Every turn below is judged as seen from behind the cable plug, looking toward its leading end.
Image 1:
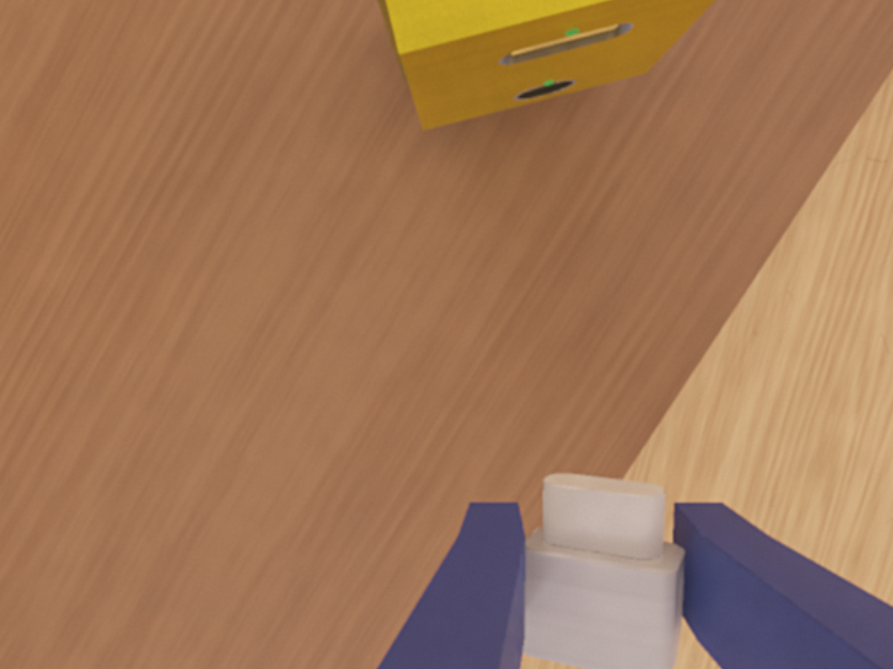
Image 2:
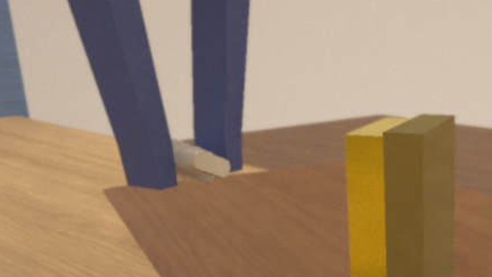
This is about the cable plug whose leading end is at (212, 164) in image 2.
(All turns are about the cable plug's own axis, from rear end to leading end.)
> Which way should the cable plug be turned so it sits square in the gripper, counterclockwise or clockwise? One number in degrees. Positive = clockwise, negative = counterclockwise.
24

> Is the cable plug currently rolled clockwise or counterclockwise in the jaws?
counterclockwise

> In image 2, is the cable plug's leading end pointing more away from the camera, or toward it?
toward
